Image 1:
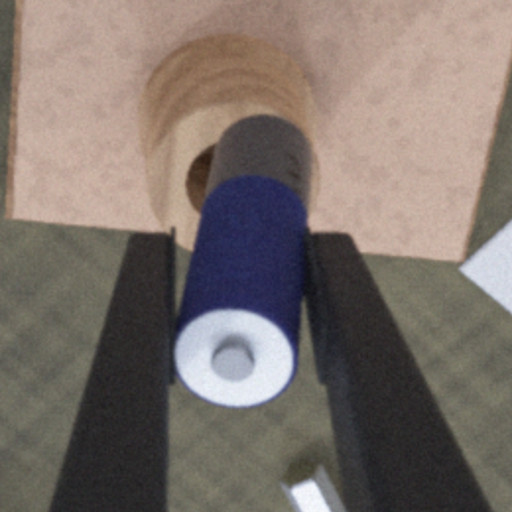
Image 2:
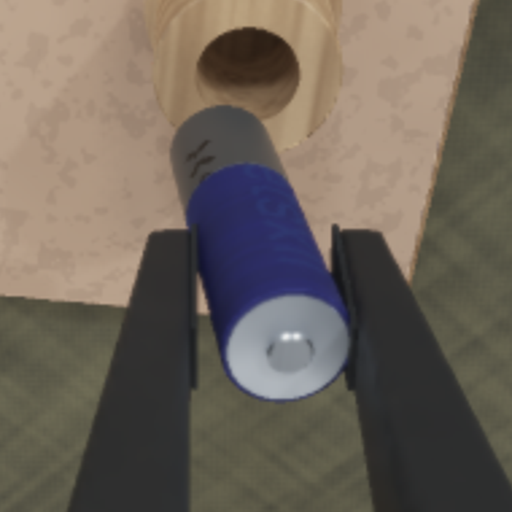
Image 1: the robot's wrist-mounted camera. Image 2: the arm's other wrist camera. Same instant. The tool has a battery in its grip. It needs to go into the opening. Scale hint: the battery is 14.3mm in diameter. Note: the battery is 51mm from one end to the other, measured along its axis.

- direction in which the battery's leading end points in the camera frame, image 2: [-0.10, -0.48, 0.87]
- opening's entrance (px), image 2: [247, 76]
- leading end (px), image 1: [263, 158]
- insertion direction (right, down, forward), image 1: [0.02, -0.45, 0.89]
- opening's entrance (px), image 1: [233, 184]
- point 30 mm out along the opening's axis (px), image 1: [243, 276]
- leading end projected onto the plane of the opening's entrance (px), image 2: [219, 125]
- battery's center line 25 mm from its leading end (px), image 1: [250, 244]
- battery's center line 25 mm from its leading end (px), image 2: [249, 236]
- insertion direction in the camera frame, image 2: [0.03, -0.53, 0.84]
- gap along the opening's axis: 0.81 cm
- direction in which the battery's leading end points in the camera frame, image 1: [0.15, -0.51, 0.85]
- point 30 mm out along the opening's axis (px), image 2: [255, 181]
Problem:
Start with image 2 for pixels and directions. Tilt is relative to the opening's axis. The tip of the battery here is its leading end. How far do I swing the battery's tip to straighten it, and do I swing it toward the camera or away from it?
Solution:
3°, toward the camera
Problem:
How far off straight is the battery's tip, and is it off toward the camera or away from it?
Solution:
3°, away from the camera
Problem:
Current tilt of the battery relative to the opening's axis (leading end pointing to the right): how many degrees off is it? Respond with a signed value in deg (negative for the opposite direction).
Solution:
-8
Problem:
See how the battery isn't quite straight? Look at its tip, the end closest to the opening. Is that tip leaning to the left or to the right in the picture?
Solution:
Left
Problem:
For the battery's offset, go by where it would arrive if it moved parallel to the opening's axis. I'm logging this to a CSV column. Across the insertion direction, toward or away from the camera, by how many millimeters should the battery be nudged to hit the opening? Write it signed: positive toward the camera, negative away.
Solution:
7.5
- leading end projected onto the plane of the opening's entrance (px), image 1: [259, 137]
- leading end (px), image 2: [220, 151]
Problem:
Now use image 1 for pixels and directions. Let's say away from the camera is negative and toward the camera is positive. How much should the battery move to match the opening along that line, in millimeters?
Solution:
-7.1 mm
